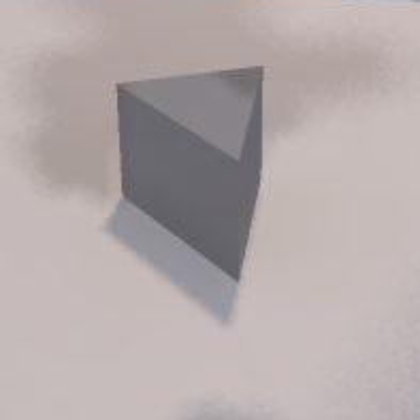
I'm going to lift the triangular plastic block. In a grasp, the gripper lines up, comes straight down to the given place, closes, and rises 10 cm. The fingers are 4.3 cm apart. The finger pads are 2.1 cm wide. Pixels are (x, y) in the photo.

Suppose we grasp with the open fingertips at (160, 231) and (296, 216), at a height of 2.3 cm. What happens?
It's held firmly, and lifts cleanly.
